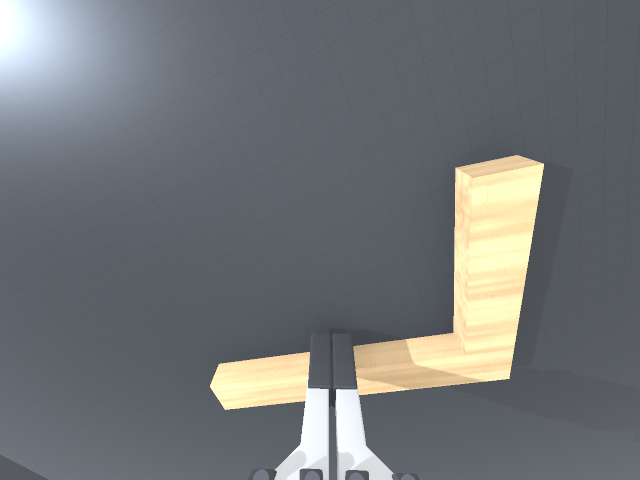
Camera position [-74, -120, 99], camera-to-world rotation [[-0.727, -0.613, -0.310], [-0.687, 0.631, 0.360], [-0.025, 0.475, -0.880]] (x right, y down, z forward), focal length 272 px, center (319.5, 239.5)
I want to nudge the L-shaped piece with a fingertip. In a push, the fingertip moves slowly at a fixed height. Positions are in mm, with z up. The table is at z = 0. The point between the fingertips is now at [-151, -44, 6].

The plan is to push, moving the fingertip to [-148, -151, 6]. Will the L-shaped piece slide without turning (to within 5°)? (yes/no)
no

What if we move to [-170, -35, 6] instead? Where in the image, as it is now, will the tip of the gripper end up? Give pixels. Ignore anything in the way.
[345, 368]
